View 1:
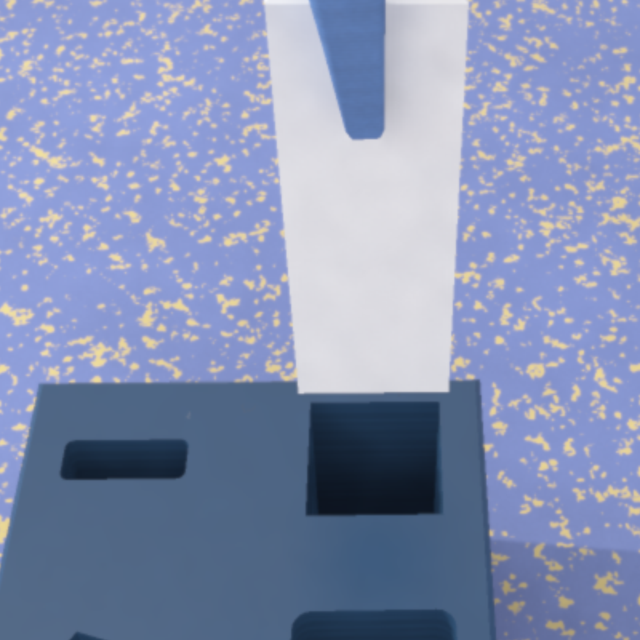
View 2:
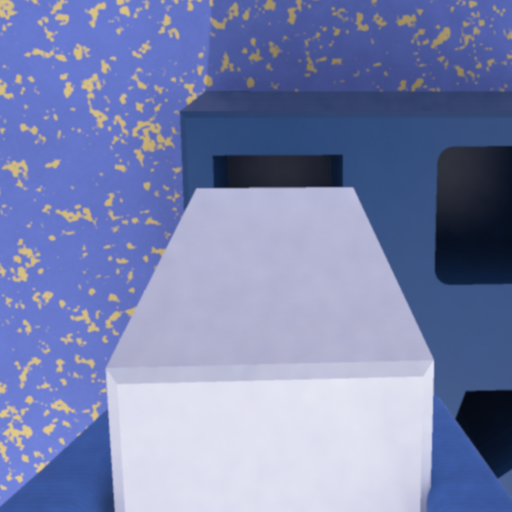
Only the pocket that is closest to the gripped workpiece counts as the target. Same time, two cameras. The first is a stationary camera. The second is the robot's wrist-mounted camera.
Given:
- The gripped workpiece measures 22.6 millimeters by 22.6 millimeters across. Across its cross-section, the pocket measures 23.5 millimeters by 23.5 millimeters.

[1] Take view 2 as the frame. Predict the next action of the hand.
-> It's lined up and straight, so guide it straight in.

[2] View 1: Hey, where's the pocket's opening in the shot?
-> [374, 456]

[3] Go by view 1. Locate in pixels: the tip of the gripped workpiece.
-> [374, 336]

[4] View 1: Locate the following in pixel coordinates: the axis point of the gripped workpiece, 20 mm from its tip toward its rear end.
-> [372, 252]

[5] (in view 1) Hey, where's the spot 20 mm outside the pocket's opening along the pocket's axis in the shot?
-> [374, 389]

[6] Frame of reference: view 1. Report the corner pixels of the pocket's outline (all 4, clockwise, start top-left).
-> [310, 402], [439, 401], [443, 514], [305, 516]

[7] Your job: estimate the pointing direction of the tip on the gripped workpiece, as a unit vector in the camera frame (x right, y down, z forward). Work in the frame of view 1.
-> [-0.03, 0.68, 0.73]

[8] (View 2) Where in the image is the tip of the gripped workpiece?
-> [276, 262]

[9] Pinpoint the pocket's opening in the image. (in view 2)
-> [279, 218]

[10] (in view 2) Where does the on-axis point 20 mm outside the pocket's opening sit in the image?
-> [278, 242]

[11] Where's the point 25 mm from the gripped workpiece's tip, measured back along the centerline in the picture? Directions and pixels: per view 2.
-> [276, 311]

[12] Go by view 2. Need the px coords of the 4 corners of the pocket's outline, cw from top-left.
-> [212, 155], [342, 154], [342, 279], [216, 281]

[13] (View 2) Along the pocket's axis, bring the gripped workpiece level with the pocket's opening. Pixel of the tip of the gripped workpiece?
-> [277, 218]

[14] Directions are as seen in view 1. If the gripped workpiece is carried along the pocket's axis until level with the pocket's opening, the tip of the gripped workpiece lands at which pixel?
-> [375, 455]
